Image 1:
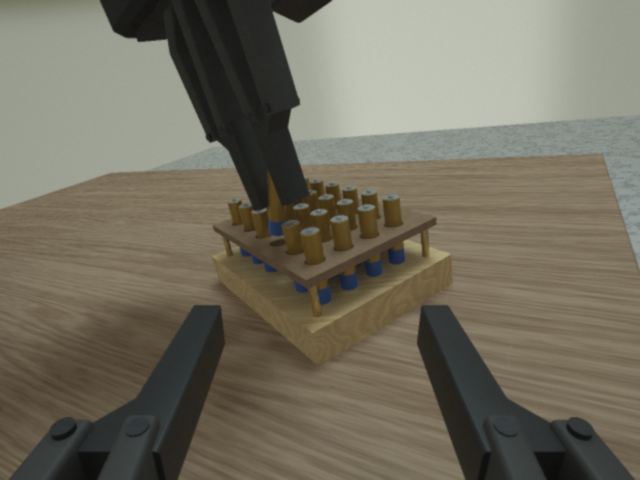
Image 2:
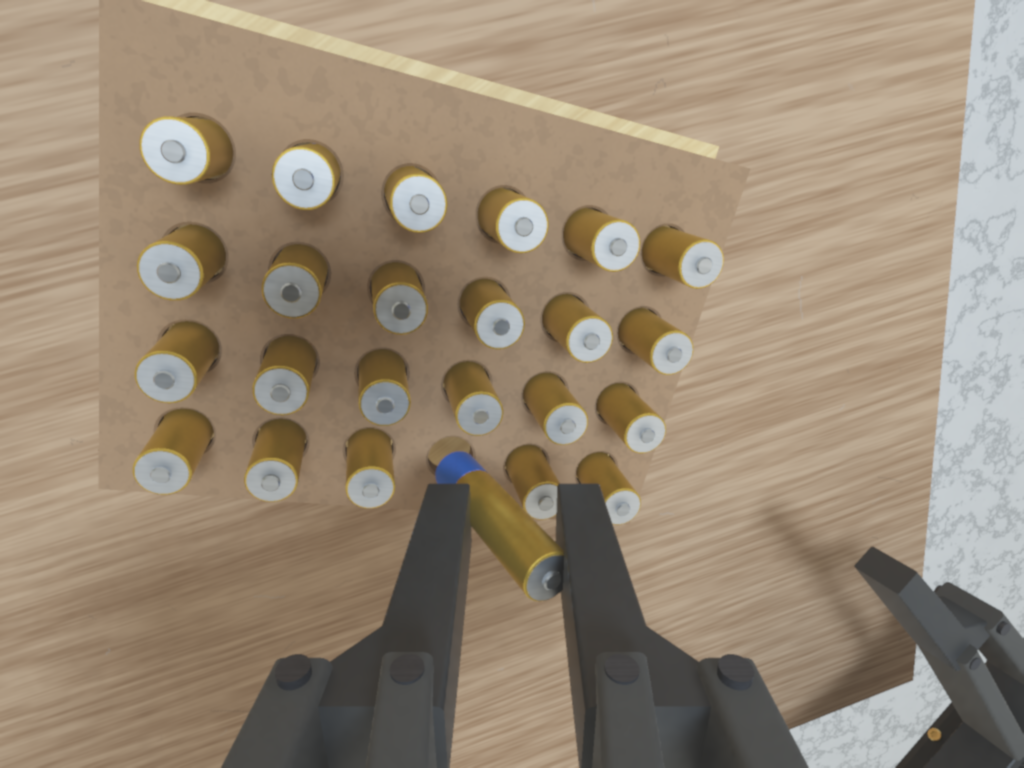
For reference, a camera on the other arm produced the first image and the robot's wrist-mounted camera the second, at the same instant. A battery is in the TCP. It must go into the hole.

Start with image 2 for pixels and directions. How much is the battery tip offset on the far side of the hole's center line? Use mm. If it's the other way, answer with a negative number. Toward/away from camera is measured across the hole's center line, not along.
-0.2
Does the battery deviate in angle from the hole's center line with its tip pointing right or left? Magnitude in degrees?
15 degrees left
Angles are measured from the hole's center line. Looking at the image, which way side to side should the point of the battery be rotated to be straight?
Right
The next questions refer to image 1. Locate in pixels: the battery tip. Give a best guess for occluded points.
(277, 232)
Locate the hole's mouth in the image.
(279, 242)
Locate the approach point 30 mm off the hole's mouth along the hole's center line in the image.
(269, 197)
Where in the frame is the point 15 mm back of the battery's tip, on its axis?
(277, 211)
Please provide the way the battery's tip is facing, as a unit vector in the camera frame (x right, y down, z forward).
[-0.04, 0.84, 0.54]
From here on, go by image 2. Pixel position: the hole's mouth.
(451, 457)
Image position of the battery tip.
(455, 470)
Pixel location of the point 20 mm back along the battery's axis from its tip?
(491, 511)
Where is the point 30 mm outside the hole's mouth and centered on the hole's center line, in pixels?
(470, 528)
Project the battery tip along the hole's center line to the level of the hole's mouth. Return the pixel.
(451, 457)
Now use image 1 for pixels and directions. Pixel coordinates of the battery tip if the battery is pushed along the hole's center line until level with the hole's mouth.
(279, 242)
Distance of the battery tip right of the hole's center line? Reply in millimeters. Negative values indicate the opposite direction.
0.3
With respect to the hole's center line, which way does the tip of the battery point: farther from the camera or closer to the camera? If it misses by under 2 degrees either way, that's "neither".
farther
